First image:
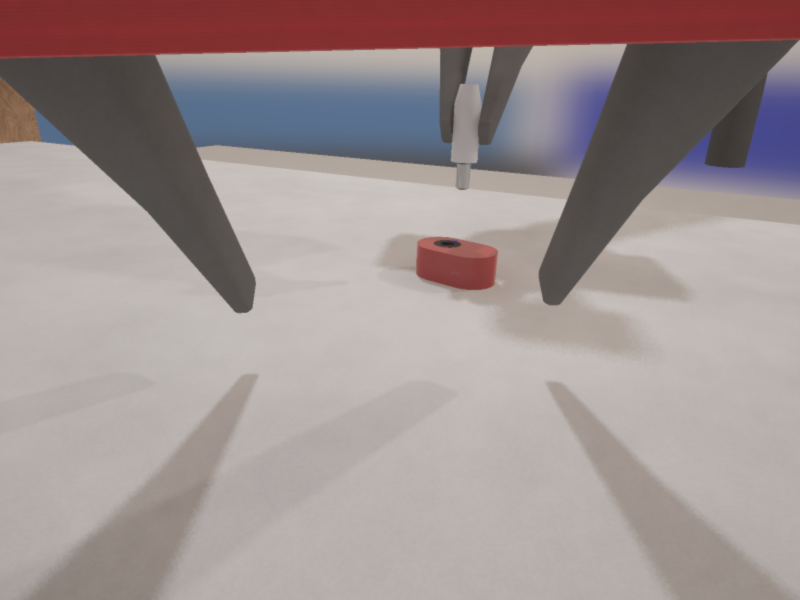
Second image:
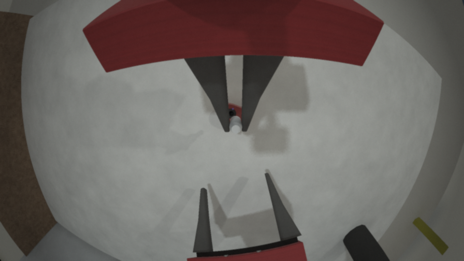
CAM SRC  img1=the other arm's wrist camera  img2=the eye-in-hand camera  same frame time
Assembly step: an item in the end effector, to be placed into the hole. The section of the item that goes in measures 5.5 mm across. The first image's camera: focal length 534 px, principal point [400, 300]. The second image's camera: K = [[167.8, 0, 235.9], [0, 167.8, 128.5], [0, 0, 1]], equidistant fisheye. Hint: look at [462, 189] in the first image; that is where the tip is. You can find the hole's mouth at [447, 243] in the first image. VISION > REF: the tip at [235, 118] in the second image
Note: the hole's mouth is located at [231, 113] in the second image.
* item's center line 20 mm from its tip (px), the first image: [465, 137]
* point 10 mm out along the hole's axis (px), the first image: [448, 220]
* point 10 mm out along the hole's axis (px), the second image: [230, 115]
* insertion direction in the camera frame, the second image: [-0.01, -0.26, 0.96]
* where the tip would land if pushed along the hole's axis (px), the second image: [235, 114]
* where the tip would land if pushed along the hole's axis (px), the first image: [458, 245]

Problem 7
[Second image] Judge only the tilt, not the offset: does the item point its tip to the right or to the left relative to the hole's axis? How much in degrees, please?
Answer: 0°

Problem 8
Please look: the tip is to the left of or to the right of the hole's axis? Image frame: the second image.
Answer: right

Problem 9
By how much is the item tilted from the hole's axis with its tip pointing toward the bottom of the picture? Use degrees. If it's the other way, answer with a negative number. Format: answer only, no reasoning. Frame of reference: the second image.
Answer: 0

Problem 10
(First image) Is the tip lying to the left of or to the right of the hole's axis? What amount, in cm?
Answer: 0.46 cm right

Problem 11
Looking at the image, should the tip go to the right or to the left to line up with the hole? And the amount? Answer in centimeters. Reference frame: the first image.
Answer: 0.46 cm left
